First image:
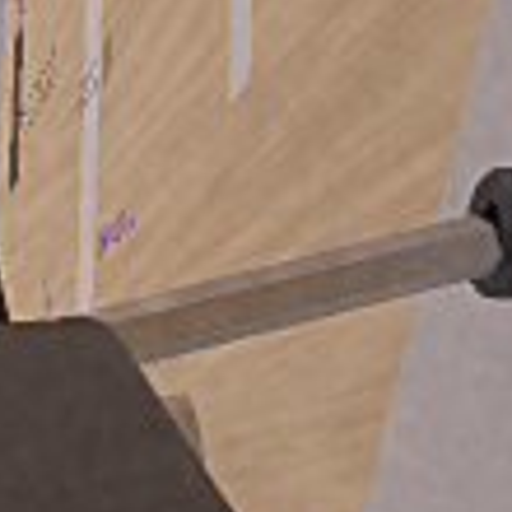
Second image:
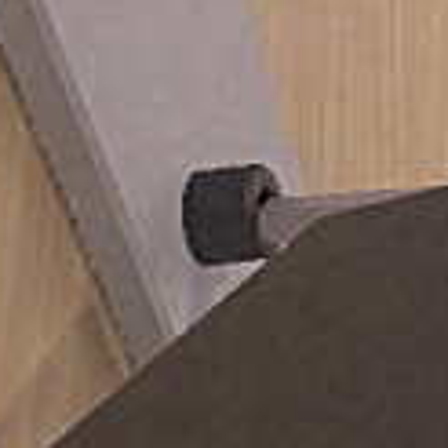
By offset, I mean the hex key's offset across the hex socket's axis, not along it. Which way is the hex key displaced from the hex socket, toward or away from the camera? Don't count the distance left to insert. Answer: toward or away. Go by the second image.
toward

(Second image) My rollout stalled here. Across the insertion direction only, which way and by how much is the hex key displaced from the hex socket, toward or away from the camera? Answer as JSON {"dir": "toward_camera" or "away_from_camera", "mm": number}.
{"dir": "toward_camera", "mm": 1.5}

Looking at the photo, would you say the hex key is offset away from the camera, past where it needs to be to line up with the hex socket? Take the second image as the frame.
No

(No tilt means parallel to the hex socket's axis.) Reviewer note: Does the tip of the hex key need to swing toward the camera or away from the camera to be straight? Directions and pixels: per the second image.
The tip needs to swing 21° toward the camera.

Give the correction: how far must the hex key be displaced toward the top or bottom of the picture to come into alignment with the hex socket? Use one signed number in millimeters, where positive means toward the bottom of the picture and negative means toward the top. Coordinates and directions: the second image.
-1.0 mm

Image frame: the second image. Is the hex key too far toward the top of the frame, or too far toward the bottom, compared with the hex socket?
Too far toward the bottom
